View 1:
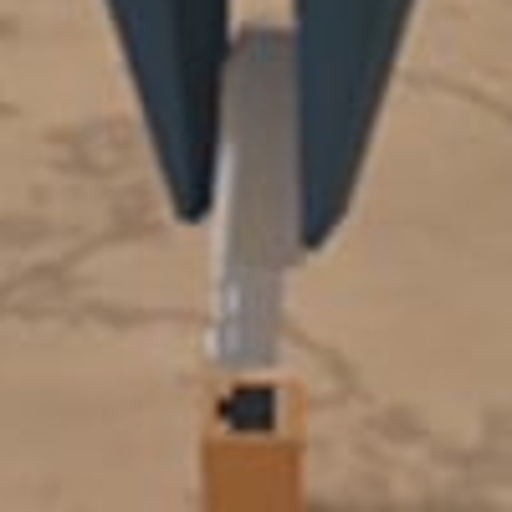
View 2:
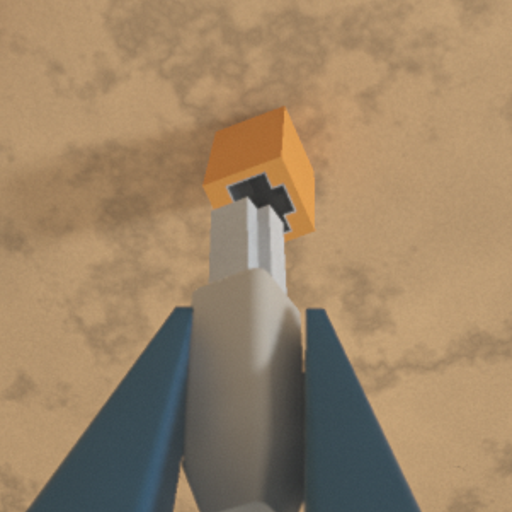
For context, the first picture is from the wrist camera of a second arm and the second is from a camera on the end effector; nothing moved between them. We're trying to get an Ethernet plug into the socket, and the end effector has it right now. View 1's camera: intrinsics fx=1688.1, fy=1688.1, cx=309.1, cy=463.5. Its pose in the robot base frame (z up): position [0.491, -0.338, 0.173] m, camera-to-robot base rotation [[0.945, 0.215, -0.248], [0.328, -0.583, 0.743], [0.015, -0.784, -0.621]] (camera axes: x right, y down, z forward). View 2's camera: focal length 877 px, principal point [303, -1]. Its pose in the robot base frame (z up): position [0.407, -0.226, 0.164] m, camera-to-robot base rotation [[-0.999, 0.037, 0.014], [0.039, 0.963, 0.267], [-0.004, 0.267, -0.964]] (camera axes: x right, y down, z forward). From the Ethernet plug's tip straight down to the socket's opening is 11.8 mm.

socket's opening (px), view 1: [252, 408]
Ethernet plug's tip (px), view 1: [251, 358]
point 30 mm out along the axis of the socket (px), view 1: [251, 234]
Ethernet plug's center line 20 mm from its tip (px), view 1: [260, 220]
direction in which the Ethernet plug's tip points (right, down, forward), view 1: [-0.08, 0.94, 0.32]
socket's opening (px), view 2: [259, 208]
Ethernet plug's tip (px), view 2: [246, 224]
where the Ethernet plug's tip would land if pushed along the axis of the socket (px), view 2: [250, 189]
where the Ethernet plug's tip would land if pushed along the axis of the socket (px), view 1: [252, 424]

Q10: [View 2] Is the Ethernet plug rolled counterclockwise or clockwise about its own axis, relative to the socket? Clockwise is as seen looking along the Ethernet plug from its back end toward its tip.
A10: counterclockwise

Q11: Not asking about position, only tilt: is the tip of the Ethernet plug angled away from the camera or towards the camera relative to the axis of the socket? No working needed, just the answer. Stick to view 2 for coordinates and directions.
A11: towards

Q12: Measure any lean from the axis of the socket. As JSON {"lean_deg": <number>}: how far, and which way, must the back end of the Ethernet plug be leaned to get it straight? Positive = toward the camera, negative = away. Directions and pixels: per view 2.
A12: {"lean_deg": 19}

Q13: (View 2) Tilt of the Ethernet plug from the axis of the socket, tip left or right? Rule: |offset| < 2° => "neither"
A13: left

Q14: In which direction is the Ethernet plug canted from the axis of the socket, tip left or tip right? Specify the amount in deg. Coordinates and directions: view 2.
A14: left, 6°

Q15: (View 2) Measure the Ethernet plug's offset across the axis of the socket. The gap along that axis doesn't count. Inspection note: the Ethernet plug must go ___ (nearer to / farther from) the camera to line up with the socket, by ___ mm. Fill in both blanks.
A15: Farther from, 3.5 mm

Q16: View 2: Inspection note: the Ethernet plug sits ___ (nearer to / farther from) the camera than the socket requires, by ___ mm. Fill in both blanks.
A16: Nearer to, 3.5 mm

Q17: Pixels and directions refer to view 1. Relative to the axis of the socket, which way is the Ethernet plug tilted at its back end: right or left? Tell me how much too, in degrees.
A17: right, 4°

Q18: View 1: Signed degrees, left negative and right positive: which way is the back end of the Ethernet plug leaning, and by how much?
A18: +4°

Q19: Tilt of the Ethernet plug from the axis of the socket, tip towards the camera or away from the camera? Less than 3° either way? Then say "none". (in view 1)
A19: towards

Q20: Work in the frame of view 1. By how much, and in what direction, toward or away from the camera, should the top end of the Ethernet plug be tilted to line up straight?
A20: 19° toward the camera
